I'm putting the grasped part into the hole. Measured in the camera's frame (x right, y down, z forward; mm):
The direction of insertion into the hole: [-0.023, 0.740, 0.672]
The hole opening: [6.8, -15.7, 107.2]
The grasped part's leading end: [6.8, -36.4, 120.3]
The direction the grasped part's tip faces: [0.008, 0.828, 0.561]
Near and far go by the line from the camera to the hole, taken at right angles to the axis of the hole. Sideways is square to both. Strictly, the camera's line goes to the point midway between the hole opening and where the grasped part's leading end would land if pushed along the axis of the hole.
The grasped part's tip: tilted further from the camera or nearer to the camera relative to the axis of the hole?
nearer

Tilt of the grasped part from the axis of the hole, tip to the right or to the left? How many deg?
right, 2°

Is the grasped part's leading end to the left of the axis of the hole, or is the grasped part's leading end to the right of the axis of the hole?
left

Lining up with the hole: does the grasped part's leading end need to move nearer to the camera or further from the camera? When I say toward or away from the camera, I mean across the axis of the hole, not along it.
nearer
